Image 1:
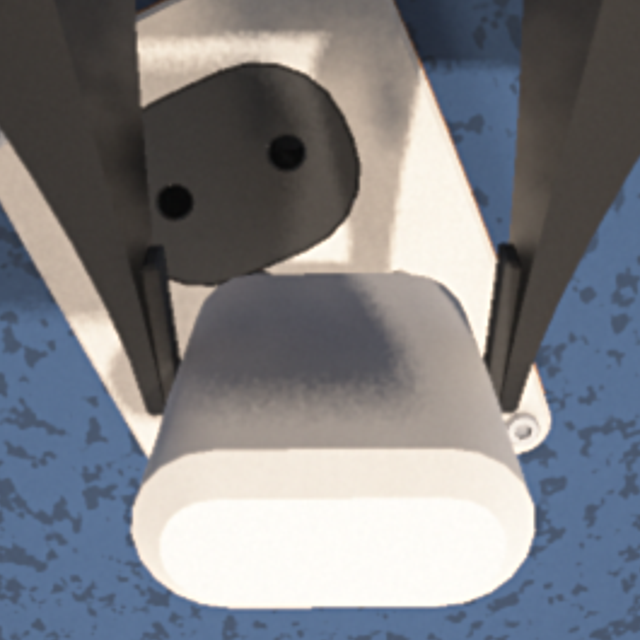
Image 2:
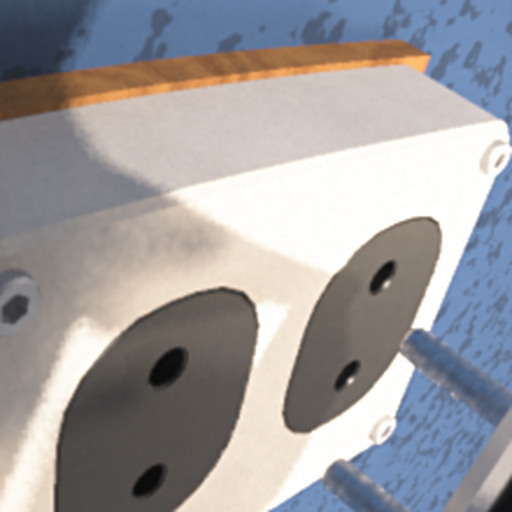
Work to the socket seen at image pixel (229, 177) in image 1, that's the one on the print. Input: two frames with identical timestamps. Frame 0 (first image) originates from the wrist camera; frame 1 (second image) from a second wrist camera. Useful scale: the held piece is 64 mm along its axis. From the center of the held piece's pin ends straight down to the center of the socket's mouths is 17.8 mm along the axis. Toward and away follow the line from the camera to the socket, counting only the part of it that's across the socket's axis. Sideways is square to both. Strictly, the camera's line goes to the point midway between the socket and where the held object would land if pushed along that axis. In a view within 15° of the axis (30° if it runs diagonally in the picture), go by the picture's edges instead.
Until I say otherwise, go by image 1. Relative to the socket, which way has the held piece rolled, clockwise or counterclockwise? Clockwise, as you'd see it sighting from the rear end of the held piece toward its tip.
clockwise

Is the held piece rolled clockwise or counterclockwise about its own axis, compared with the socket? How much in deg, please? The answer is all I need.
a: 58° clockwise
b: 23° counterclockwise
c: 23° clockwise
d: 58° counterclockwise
c

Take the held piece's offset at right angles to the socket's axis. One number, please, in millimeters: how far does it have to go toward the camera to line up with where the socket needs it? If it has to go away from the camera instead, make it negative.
+8.1 mm

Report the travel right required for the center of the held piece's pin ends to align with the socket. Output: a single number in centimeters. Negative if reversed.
-1.73

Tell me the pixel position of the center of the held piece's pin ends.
[331, 283]

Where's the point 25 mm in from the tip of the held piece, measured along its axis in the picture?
[331, 354]

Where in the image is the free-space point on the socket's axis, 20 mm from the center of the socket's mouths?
[214, 210]

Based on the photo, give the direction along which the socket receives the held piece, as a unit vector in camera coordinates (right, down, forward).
[0.00, -0.55, 0.84]

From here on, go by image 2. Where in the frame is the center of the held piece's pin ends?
[368, 406]

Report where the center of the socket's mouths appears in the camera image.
[158, 429]

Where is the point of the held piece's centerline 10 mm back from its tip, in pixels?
[432, 455]

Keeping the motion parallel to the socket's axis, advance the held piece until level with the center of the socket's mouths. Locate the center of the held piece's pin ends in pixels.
[266, 324]

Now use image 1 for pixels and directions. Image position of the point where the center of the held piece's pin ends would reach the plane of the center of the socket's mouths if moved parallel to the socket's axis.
[331, 246]

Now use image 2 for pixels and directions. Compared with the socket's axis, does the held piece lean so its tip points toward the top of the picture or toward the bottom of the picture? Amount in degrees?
0°

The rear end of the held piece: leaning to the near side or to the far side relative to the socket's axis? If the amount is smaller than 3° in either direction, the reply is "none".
none

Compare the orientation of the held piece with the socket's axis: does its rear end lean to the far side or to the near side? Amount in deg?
0°
